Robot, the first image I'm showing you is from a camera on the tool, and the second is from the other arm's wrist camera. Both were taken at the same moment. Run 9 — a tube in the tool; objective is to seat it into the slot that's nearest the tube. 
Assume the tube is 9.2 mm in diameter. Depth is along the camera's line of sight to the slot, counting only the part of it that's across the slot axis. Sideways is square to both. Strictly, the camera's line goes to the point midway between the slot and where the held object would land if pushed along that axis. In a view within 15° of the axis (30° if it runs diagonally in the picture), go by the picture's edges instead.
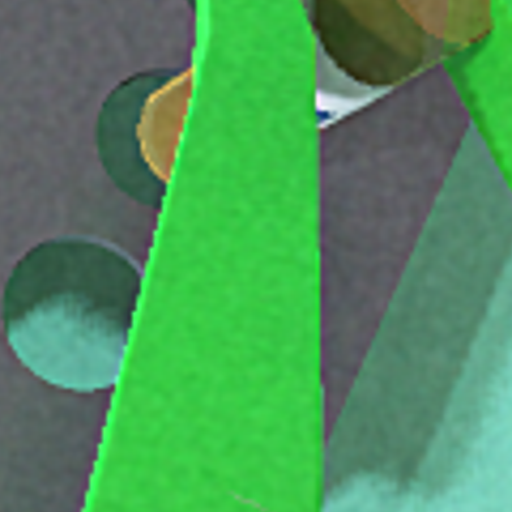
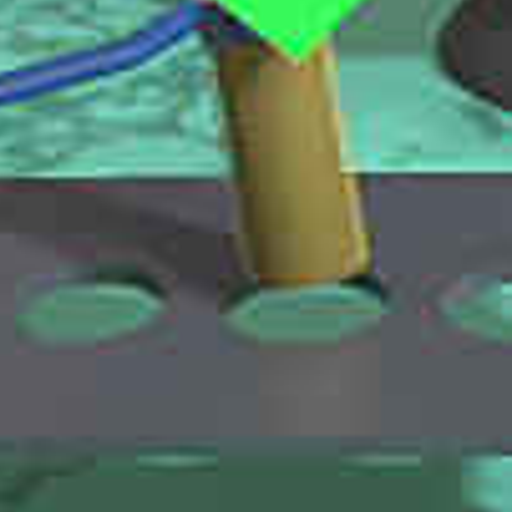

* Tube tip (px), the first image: (184, 141)
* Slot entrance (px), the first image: (170, 138)
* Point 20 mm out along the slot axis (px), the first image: (220, 45)
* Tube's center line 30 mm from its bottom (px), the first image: (398, 7)
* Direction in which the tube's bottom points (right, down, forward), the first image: [-0.40, 0.39, 0.83]
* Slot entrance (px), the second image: (303, 301)
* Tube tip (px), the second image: (307, 277)
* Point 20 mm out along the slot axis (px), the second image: (284, 46)
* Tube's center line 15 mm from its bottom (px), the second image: (271, 73)
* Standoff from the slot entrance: 1.5 mm
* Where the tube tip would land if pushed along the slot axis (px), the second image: (308, 294)
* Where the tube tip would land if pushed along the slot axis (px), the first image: (180, 146)
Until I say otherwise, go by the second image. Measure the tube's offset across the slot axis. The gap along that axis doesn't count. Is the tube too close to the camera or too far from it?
Too far
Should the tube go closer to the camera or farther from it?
Closer
